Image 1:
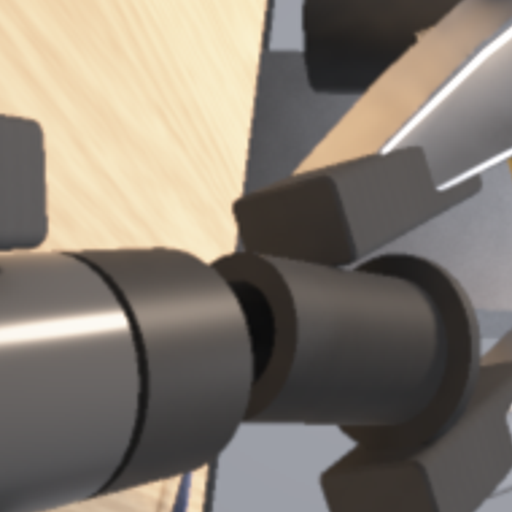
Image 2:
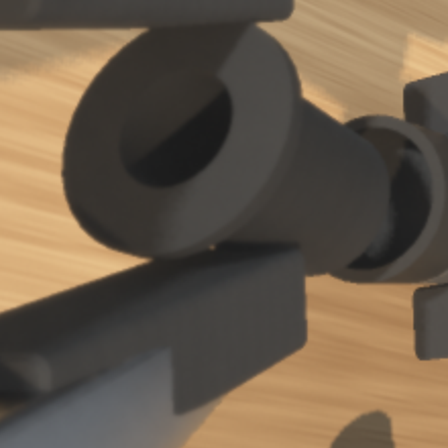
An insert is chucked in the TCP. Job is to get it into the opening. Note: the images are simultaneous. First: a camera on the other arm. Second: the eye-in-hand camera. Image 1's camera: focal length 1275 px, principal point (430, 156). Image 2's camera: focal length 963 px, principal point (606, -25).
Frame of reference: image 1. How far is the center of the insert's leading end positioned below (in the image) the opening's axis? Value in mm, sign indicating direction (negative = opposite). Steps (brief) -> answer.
Tip at (233, 336), opening at (163, 360)
Gap along the axis ≈ 10.8 mm
Pushed straight in, it lands at (159, 346)
Its miss has a component of 14.7 px up in the image
Scale that way ≈ 10.7 px/mm
Offset = 14.7 / 10.7 = 1.4 mm
Final answer: -1.4

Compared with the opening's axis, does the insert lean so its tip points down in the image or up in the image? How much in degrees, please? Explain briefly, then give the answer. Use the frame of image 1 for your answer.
Tip at (233, 336)
20 mm back along its center line: (354, 347)
If it were straight, that would be at (346, 321)
The difference has a component of 27.4 px down in the image
At about 8.81 px/mm, that's 27.4 / 8.81 = 3.1 mm
Its tail end leans asin(3.1 / 20) = 9° that way, so its tip points up in the image
Final answer: Up, 9°

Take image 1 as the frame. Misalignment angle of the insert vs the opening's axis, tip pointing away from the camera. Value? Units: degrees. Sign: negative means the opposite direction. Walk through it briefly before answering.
Tip at (233, 336)
20 mm back along its center line: (354, 347)
If it were straight, that would be at (346, 321)
The difference has a component of 5.9 px closer to the camera
At about 7.12 px/mm, that's 5.9 / 7.12 = 0.8 mm
Its tail end leans asin(0.8 / 20) = 2° that way, so its tip points farther from the camera
Final answer: 2
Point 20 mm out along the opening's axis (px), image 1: (293, 341)
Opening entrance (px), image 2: (368, 196)
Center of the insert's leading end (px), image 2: (321, 201)
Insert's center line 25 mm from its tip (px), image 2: (199, 138)
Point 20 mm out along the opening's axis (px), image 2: (281, 181)
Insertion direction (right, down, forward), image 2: [0.25, 0.30, 0.92]
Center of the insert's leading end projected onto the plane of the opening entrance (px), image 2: (365, 208)
